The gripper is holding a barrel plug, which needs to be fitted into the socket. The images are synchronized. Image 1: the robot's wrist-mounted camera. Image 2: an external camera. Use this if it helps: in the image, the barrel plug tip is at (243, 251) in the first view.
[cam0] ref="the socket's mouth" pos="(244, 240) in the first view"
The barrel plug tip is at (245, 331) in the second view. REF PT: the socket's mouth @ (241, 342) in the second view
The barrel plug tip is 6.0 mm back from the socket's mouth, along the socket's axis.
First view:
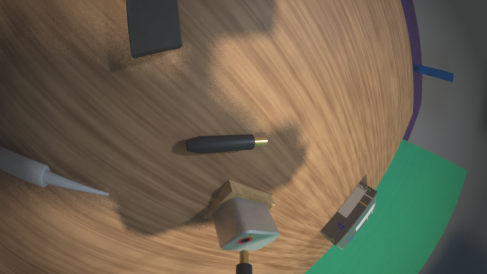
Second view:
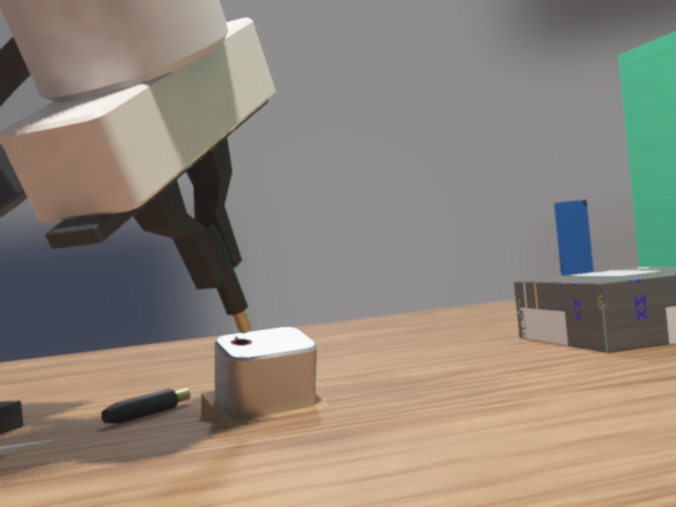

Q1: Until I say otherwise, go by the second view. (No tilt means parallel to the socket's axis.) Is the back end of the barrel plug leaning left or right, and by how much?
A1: Left, 19°

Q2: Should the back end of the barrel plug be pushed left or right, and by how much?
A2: Right, 19°

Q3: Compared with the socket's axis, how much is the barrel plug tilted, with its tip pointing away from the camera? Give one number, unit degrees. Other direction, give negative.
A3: +8

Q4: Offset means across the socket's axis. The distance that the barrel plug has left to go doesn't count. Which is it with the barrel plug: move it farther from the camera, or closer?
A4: Move it farther from the camera, 3.6 mm.

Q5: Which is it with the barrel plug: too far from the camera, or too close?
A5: Too close to the camera, 3.6 mm.
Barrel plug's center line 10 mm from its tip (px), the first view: (244, 264)
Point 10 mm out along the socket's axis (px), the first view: (249, 254)
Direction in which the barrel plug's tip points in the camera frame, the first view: [0.00, -0.38, 0.93]
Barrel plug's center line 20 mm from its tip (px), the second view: (229, 290)
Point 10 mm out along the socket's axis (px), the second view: (241, 319)
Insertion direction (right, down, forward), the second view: [-0.03, 0.97, 0.26]
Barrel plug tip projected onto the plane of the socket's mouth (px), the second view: (245, 345)
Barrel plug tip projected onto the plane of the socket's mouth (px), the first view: (241, 243)

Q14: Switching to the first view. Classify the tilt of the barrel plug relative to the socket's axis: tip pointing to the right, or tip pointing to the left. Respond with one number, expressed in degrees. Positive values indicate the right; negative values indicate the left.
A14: +14
